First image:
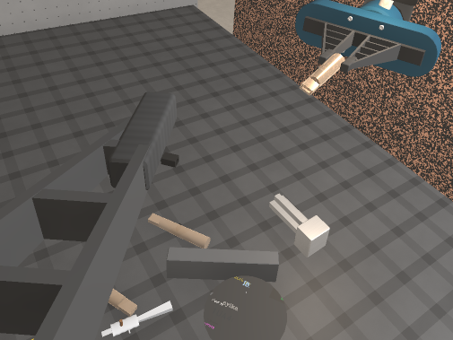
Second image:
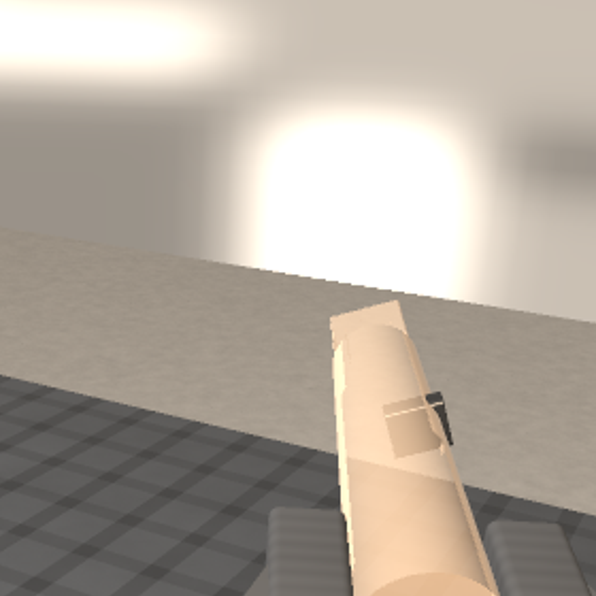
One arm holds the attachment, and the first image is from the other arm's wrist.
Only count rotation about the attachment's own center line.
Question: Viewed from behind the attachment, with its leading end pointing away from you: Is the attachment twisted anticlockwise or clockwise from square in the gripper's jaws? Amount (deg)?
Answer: anticlockwise, 19°
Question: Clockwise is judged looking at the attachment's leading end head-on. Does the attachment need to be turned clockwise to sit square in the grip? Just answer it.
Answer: no
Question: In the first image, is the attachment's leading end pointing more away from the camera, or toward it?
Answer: toward
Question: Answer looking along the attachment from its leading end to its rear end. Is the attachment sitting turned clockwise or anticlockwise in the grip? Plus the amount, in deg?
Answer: clockwise, 19°
